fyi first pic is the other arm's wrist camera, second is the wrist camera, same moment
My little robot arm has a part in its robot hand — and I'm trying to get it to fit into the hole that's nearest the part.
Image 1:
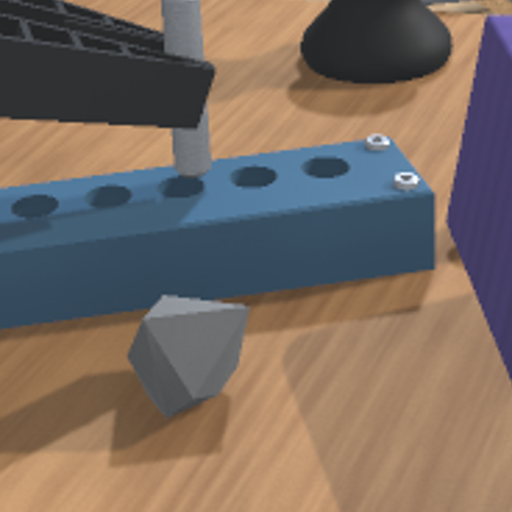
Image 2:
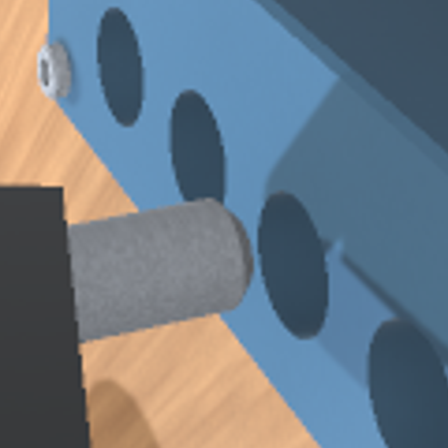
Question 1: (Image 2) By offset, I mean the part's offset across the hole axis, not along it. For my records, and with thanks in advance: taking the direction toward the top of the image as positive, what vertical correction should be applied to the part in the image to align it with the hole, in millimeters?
-2.1 mm
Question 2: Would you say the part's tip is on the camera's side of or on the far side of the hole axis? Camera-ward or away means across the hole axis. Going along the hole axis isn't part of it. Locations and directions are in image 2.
Far side
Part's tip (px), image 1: (193, 173)
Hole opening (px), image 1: (180, 186)
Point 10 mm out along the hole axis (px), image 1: (177, 152)
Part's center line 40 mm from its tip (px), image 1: (182, 28)
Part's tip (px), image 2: (237, 250)
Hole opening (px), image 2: (291, 265)
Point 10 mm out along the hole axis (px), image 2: (185, 284)
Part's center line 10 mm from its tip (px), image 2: (130, 272)
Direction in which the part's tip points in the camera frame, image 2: [0.93, -0.13, 0.33]
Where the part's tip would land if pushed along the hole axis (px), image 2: (272, 244)
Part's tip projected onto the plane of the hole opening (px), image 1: (194, 184)
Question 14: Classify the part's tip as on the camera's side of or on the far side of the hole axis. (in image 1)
Far side
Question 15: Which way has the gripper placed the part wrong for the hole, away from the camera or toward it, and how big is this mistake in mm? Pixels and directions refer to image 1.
Away from the camera, 0.7 mm.
